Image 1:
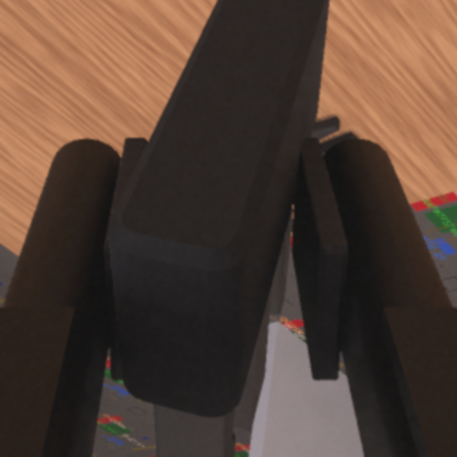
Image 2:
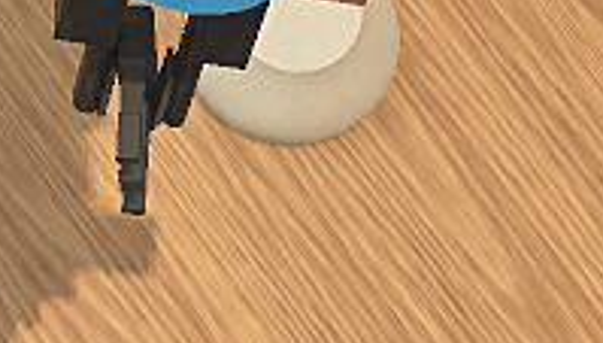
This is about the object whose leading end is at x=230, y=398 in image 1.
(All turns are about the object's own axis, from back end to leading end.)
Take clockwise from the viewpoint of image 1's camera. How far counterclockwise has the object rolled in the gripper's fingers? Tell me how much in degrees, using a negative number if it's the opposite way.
-15.5
